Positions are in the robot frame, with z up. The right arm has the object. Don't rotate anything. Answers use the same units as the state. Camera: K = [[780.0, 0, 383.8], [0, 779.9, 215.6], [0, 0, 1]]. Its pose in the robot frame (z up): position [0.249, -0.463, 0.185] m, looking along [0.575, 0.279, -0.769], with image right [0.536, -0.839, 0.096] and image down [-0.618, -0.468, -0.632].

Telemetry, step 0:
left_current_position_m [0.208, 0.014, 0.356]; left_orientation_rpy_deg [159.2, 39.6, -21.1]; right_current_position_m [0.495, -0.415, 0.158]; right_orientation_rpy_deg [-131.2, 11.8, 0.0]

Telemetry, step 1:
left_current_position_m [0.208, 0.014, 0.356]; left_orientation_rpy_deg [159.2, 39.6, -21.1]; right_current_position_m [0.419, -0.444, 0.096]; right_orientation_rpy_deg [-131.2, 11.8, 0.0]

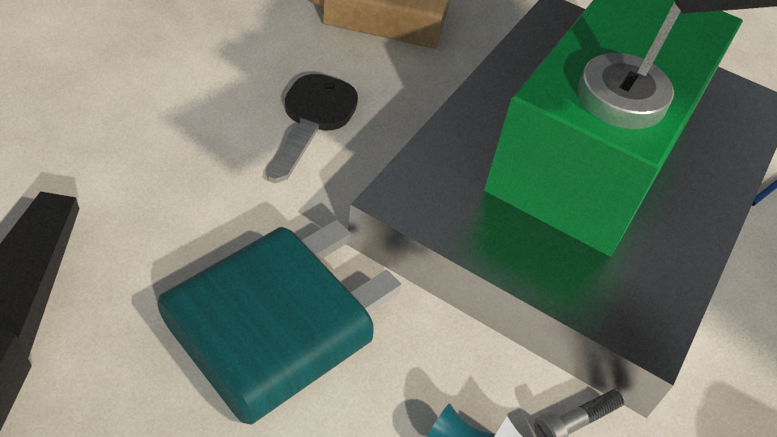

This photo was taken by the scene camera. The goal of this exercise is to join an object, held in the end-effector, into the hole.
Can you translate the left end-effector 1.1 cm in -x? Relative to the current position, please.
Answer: [-0.011, 0.000, 0.000]
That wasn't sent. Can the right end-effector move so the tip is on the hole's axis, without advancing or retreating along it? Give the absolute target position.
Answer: [0.421, -0.442, 0.096]
